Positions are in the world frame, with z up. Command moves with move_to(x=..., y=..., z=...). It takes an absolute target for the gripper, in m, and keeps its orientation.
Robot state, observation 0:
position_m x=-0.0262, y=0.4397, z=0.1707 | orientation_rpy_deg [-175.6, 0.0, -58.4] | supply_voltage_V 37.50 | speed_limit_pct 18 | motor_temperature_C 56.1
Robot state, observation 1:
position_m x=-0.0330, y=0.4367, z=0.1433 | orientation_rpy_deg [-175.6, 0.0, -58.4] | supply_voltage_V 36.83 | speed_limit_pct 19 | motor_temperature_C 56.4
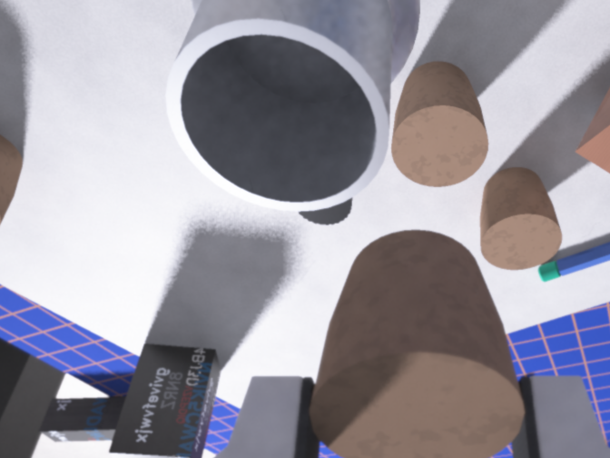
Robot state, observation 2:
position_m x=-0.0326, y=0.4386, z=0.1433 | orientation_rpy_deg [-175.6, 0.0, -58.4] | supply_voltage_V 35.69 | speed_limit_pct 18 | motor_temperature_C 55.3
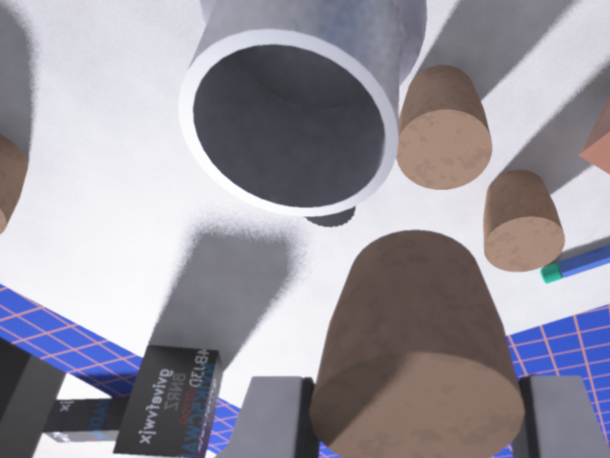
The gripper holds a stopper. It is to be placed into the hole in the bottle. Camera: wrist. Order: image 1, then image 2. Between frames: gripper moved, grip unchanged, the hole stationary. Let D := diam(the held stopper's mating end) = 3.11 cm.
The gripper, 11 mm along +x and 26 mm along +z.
move_to(x=-0.0216, y=0.4386, z=0.1693)
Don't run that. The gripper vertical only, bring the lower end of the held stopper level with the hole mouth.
move_to(x=-0.0326, y=0.4386, z=0.1329)
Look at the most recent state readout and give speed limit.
18%
